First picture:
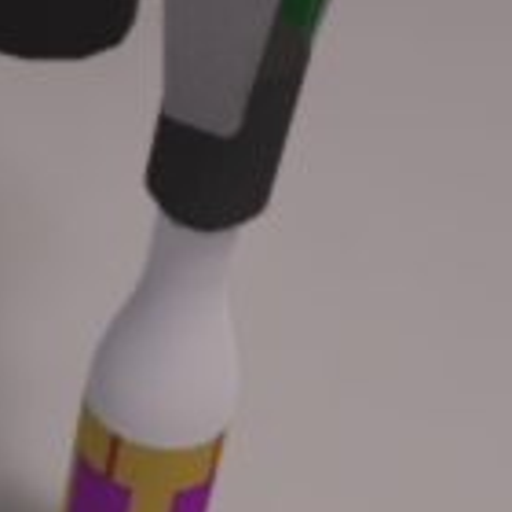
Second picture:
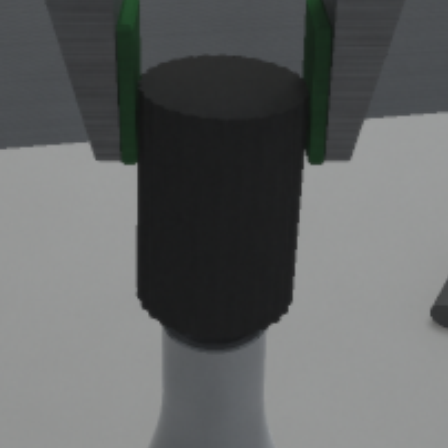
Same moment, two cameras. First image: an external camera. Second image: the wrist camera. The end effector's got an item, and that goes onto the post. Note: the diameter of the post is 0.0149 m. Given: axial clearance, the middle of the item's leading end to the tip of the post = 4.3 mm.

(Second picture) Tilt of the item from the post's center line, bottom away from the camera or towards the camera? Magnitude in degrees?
Towards, 2.0°
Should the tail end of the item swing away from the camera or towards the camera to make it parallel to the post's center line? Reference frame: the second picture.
Towards
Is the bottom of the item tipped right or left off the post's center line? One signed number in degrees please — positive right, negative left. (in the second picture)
-1.5
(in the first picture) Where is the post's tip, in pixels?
[200, 206]
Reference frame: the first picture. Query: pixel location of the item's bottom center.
[206, 187]
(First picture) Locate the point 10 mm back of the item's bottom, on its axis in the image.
[218, 141]
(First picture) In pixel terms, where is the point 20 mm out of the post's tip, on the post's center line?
[221, 112]
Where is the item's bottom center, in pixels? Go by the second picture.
[214, 289]
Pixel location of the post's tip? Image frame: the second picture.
[214, 316]
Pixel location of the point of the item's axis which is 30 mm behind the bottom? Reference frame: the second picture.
[223, 90]
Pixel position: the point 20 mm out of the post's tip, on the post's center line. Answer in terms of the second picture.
[216, 193]
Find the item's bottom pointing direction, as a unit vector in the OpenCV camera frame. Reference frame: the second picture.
[-0.04, 0.92, 0.38]
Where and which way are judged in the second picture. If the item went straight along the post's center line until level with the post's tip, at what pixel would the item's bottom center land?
[214, 315]
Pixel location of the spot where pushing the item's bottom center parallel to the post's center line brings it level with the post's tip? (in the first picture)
[201, 207]
